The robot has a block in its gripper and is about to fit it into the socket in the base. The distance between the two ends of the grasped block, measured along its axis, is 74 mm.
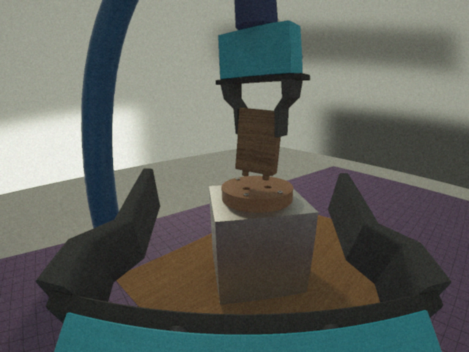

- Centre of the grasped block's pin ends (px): [255, 177]
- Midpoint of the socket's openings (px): [257, 187]
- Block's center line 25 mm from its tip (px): [257, 155]
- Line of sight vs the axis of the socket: 71 degrees
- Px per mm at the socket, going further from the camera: 0.3
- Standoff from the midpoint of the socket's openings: 11 mm
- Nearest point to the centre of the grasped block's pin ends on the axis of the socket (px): [257, 178]
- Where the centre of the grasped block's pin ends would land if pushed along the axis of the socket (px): [255, 186]
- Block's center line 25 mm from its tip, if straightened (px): [255, 155]
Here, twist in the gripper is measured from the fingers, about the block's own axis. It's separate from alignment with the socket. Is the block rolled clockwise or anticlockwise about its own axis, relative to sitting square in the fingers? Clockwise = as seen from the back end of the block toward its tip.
Anticlockwise
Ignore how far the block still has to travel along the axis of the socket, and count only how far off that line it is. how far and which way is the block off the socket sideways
2 mm left
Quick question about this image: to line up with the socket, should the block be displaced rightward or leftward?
It should be displaced rightward.
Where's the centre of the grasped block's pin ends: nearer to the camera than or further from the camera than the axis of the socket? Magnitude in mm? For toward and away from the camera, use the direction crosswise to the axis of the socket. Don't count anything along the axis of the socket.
Unclear from this view: somewhere between 4 mm nearer and 10 mm further. A closer look or another angle would help.
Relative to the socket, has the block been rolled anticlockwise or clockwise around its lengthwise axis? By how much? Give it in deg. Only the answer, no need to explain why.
Clockwise, 35 degrees
